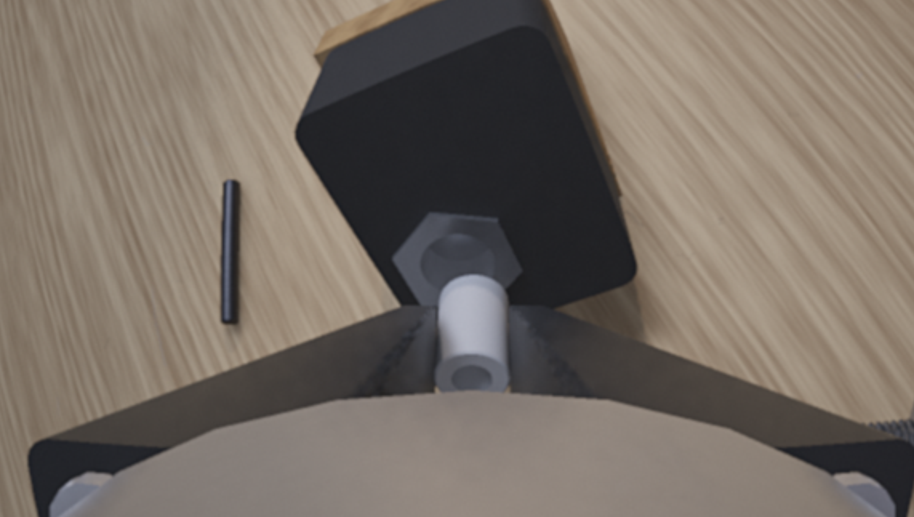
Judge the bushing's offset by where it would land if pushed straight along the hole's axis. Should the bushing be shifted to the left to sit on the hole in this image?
Yes
